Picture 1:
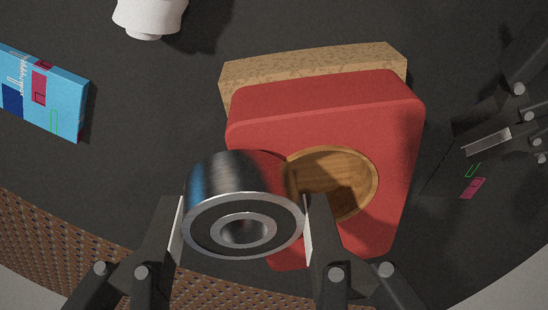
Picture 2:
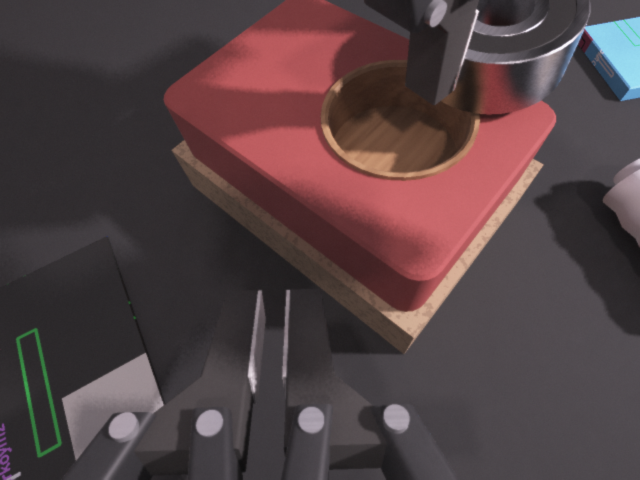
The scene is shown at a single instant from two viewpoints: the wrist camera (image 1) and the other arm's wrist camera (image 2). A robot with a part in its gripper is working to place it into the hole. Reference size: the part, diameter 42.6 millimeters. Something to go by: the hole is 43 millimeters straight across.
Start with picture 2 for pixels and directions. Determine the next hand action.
Tilt the part's back end 6° right and 4° to the far side, pivoting on its leading end. Move the part 22 mm left and 25 mm to the near side. Then guide it straight in.

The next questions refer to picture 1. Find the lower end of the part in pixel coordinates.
[240, 191]

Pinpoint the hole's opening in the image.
[322, 193]

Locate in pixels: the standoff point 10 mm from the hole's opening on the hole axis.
[326, 212]

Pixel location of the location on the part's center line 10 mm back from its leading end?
[241, 212]

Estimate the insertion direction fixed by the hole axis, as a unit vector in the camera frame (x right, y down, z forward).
[-0.04, -0.64, 0.77]

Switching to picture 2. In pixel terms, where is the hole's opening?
[398, 113]

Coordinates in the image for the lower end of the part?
[488, 61]

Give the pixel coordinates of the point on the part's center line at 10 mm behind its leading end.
[495, 33]

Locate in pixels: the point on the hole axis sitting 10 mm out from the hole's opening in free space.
[402, 87]

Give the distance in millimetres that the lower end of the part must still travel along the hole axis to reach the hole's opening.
3 mm

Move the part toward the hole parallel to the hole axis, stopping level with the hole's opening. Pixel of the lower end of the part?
[485, 70]

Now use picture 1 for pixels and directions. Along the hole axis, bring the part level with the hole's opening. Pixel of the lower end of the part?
[240, 184]

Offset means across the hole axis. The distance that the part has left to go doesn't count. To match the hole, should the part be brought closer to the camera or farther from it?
Farther

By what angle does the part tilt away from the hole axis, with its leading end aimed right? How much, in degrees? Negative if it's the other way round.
-6
